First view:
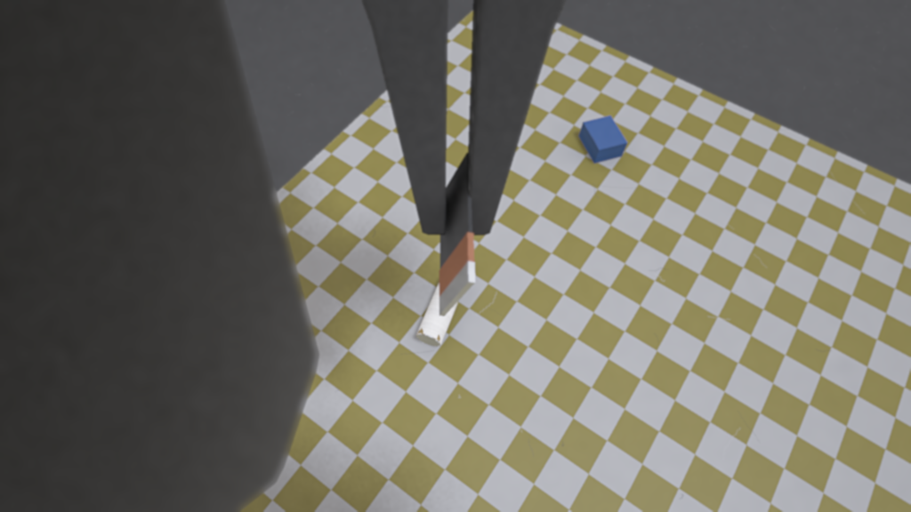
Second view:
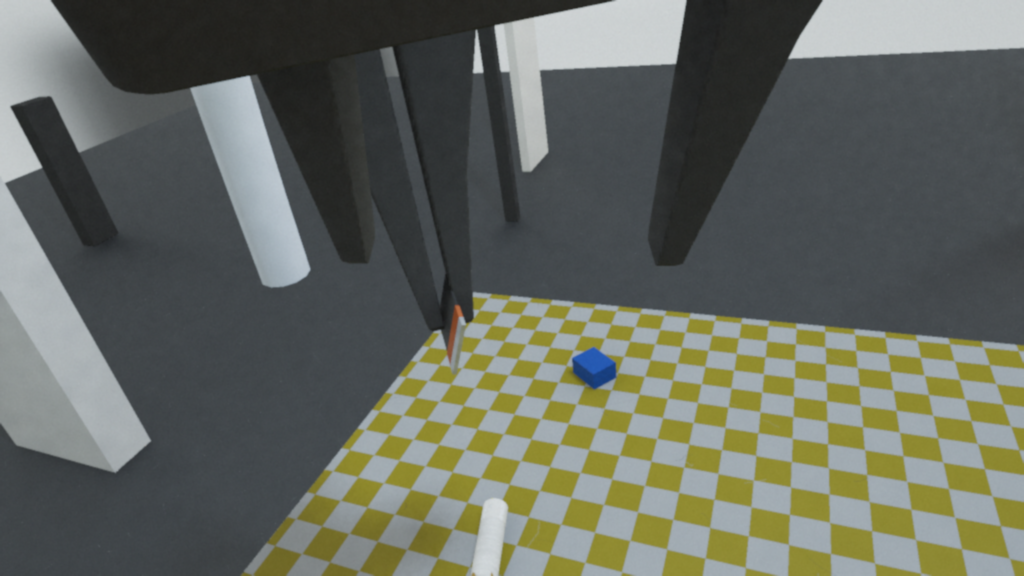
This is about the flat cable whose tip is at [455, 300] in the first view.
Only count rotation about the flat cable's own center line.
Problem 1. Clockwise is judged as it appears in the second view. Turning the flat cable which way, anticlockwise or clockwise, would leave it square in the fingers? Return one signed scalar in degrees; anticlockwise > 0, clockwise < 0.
18
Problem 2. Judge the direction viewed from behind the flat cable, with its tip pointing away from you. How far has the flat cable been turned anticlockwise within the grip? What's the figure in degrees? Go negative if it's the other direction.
18
